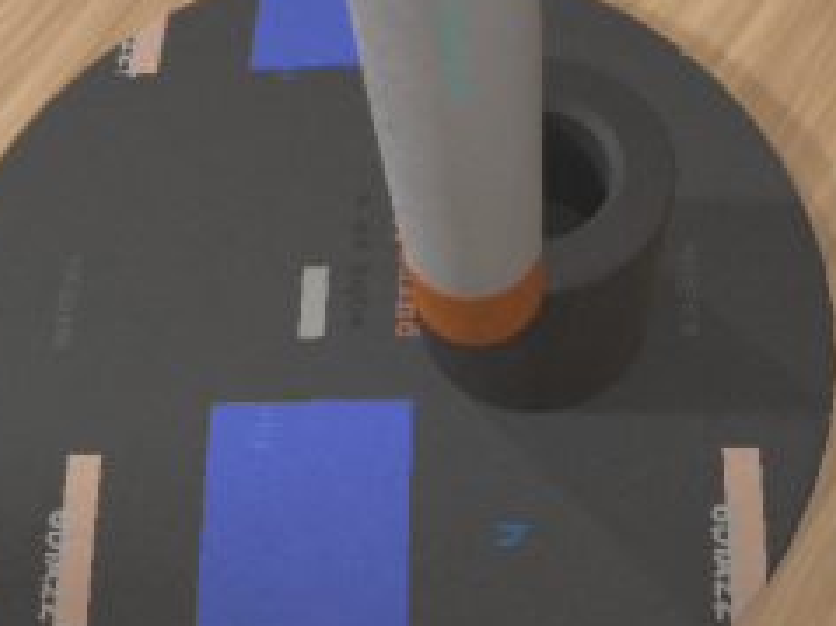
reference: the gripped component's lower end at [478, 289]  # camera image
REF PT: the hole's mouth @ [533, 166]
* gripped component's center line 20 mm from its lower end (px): [468, 200]
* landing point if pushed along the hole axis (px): [480, 314]
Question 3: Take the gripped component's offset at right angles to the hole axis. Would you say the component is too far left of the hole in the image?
Yes
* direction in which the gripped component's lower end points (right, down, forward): [-0.01, 0.25, 0.97]
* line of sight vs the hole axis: 33 degrees
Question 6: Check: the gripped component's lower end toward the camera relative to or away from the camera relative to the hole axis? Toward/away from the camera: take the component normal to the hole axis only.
toward
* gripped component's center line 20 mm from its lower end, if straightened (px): [469, 196]
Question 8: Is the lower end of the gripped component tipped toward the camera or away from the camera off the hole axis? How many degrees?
away, 1 degree
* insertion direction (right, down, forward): [-0.02, 0.27, 0.96]
